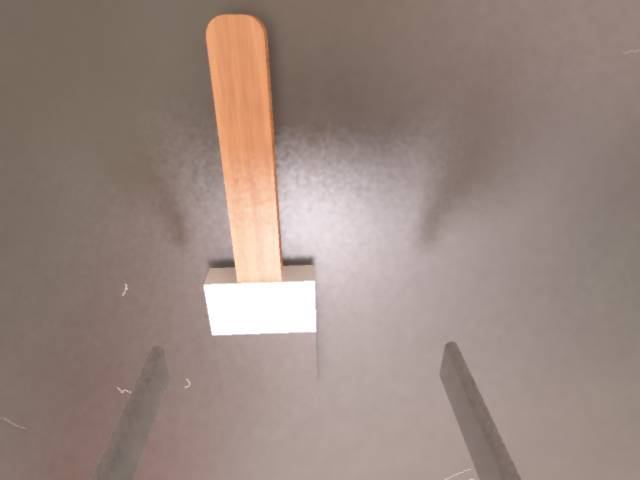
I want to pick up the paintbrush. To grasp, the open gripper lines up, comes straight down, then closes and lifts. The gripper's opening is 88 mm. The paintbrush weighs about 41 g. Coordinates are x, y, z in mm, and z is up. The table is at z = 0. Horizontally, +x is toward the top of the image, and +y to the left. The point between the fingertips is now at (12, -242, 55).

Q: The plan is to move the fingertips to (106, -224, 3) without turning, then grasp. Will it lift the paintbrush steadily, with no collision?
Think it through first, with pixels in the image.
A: Open fingertips: (109, 28) and (380, 31)
Their height above the table: 3 mm
Way in: clear.
The fingers overlap it by 9 mm from their tips.
Width at the pads: 17 mm
Once gripped, the pads press on it head-on.
Weight: about 41 g
Center of mass: (261, 280), 94 mm horizontally from the middle of where it's gripped
The pads can hold that.
Answer: Yes

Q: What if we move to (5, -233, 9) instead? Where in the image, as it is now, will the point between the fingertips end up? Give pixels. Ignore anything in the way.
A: (286, 296)
